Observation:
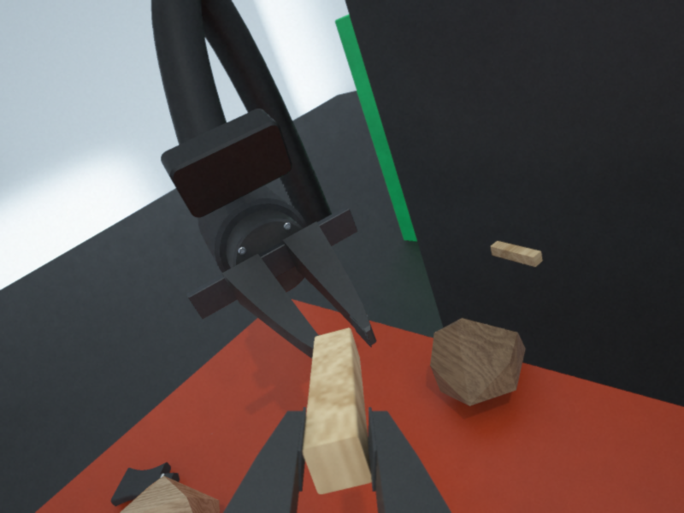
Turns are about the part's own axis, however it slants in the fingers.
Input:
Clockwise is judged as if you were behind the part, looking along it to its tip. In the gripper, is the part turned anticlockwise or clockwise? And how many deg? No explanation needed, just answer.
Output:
16.2° anticlockwise
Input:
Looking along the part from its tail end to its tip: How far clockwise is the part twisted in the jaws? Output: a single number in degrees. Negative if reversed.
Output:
-16.2
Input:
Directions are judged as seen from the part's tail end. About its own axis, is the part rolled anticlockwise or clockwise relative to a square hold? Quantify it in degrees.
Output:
16.2° anticlockwise
